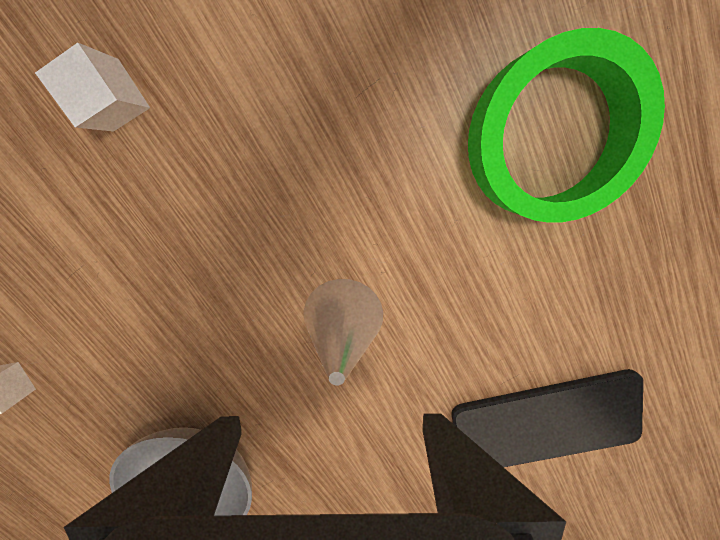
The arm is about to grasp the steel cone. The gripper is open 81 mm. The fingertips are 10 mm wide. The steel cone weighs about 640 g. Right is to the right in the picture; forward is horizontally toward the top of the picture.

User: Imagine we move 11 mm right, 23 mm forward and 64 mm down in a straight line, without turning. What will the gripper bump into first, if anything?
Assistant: Nothing
